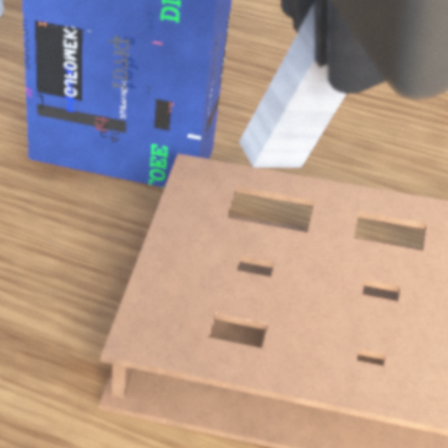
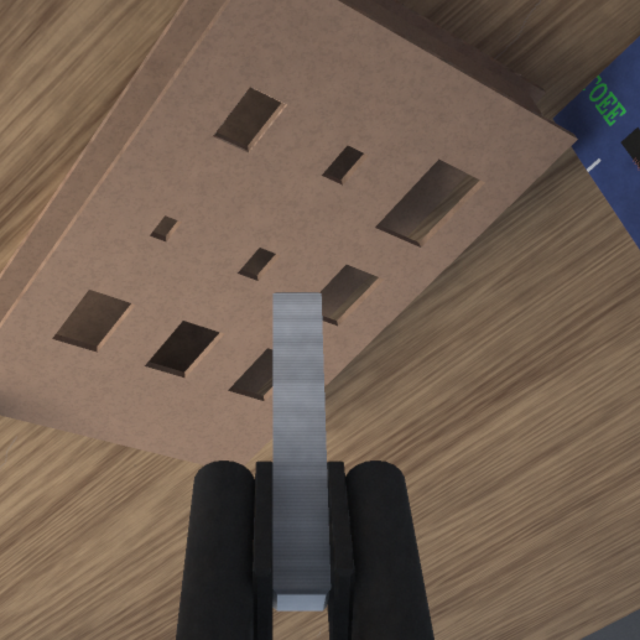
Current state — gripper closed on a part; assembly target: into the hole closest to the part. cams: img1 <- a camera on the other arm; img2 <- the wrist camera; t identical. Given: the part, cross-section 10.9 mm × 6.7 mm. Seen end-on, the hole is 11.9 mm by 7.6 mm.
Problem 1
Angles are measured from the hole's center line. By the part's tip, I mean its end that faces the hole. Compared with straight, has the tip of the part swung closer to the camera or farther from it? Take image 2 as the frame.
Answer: closer
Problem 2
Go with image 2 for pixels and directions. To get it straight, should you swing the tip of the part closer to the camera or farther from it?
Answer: farther
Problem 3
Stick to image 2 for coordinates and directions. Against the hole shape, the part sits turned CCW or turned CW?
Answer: CCW
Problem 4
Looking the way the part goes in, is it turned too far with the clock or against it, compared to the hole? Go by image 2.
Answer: Against it
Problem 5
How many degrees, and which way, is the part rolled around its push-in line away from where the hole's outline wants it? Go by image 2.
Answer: 36° counterclockwise.
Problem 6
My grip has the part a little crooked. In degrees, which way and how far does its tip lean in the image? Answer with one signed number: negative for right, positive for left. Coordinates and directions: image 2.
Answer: -12°
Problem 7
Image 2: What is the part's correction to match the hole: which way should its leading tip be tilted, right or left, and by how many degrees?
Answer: Left, 12 degrees
